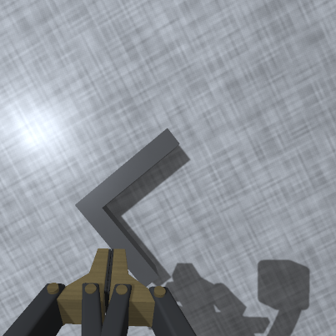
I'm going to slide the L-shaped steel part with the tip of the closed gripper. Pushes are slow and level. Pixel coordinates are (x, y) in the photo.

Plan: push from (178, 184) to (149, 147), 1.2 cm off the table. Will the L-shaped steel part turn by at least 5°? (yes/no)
yes
